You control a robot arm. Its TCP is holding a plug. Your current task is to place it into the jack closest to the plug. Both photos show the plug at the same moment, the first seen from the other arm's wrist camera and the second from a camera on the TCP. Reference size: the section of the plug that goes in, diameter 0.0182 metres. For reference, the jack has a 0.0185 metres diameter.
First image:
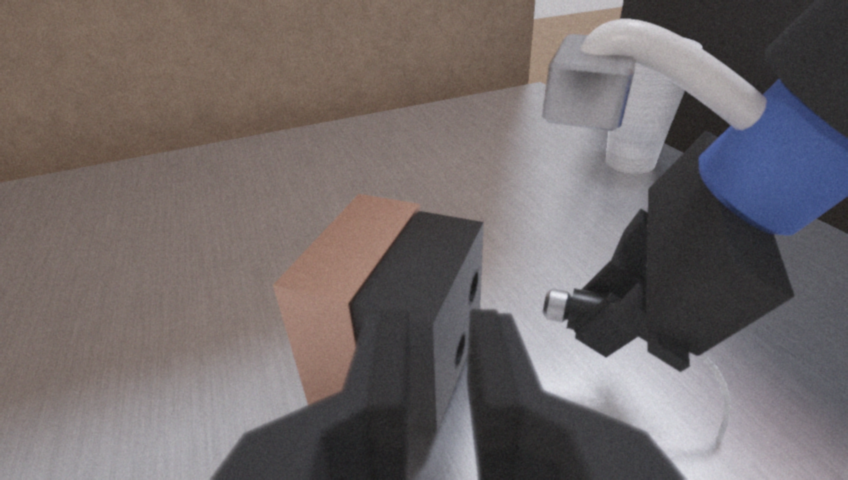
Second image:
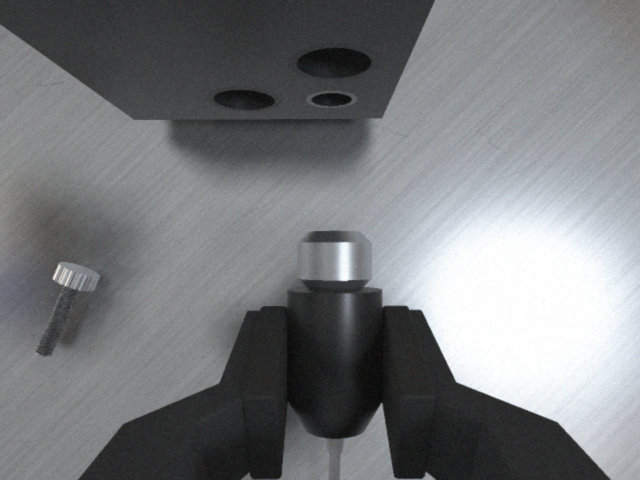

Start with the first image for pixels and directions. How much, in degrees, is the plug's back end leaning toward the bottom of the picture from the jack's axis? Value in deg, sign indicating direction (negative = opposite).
0
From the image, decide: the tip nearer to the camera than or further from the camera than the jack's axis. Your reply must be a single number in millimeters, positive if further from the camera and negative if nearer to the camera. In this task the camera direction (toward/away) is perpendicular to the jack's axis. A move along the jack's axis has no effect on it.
0
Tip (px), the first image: [544, 302]
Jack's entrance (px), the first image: [473, 287]
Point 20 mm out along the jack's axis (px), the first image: [507, 294]
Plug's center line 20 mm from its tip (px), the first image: [581, 310]
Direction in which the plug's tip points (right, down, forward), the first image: [-0.93, -0.18, 0.31]
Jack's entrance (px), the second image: [333, 64]
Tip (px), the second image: [334, 231]
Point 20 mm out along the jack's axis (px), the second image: [334, 144]
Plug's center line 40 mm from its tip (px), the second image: [334, 397]
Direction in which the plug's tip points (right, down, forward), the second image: [0.00, -1.00, 0.03]
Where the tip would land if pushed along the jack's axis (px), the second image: [333, 64]
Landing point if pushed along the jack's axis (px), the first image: [473, 287]
